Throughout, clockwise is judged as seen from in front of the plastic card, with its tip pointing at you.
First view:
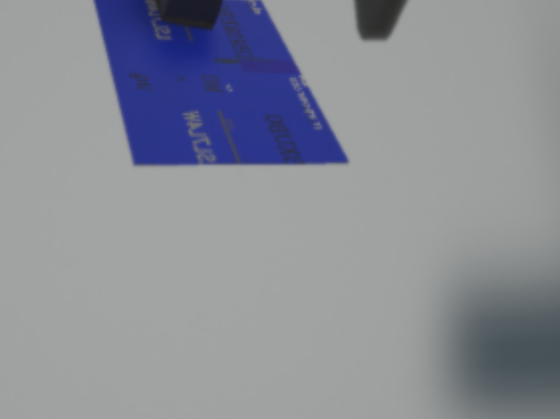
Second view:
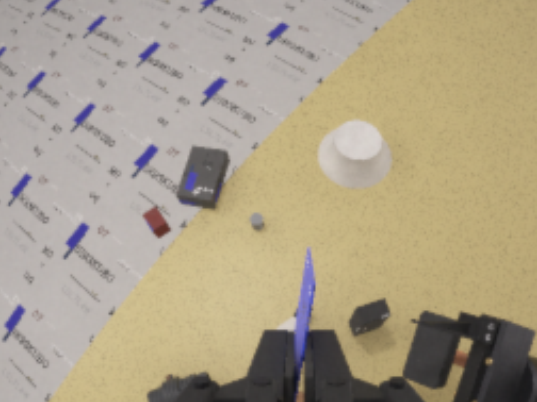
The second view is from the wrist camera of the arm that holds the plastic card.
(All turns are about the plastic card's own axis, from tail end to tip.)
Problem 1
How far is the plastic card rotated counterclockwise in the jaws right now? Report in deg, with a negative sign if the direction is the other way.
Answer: +9
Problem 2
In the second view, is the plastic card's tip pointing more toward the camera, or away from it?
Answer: away
